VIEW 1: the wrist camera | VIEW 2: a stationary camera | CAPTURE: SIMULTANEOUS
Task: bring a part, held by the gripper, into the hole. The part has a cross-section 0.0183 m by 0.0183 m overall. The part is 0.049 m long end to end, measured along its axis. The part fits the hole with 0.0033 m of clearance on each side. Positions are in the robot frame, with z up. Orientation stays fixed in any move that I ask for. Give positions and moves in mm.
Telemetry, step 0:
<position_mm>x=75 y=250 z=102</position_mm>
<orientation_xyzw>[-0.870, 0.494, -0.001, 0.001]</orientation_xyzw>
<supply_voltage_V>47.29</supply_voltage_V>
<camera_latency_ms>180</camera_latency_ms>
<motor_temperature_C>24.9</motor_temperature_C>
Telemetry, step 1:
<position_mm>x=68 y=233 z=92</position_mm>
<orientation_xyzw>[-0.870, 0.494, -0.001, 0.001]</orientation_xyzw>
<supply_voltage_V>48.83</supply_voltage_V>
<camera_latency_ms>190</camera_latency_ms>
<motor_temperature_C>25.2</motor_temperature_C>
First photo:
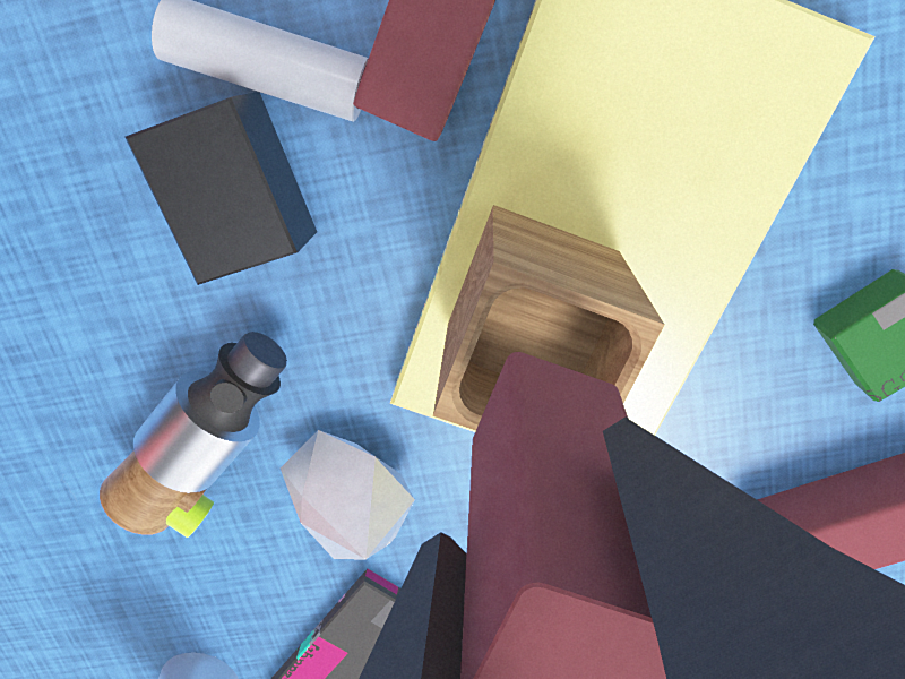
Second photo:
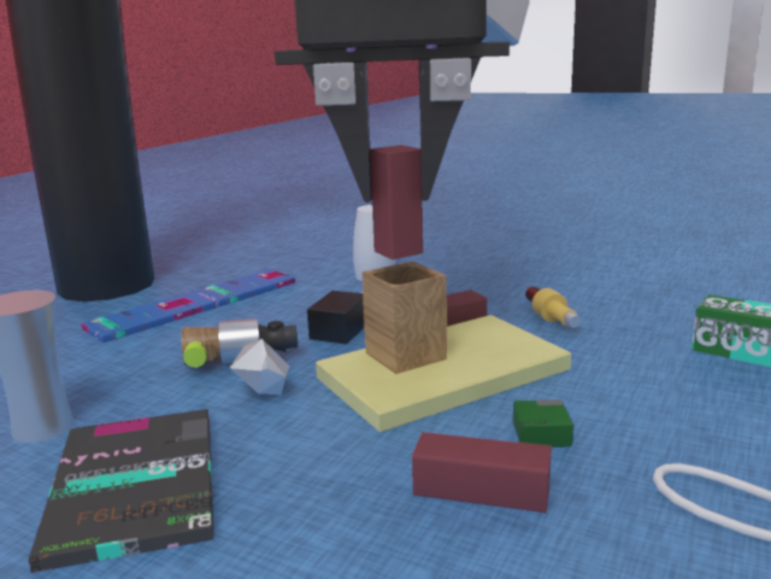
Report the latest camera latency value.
190 ms

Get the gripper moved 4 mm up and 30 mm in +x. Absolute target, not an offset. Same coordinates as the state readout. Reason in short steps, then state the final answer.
Now at x=68 y=233 z=92
Move by x=30 y=0 z=4
x: 68 + 30 = 98
y: 233 + 0 = 233
z: 92 + 4 = 96
=> x=98 y=233 z=96
